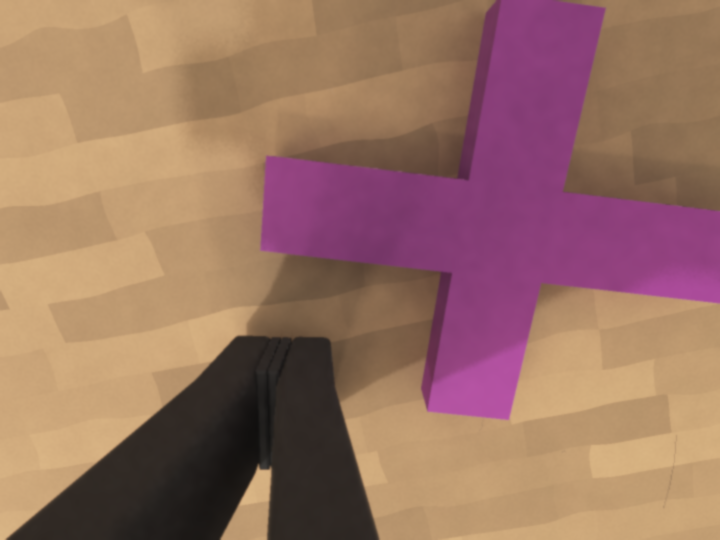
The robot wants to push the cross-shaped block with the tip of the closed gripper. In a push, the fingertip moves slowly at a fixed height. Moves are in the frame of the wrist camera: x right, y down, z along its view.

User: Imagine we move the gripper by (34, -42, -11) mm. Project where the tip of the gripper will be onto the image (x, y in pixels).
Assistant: (434, 194)

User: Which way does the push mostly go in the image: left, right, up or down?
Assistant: up

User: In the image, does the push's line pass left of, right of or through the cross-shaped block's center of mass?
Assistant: Left of it

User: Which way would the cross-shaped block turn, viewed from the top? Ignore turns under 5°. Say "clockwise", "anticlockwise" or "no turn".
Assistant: clockwise
